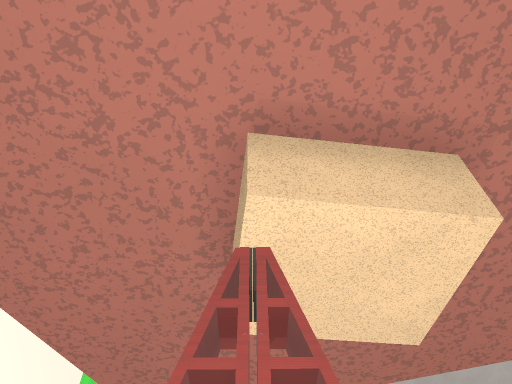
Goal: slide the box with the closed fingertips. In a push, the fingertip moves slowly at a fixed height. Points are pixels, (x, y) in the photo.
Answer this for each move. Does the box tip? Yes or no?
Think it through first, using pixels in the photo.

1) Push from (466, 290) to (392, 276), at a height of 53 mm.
Center of mass: (339, 246)
The push is 53 mm up, and the edge of the base is 78 mm past the center of mass.
Tipping takes table friction over about 1.5, and most tables have less.
Answer: No
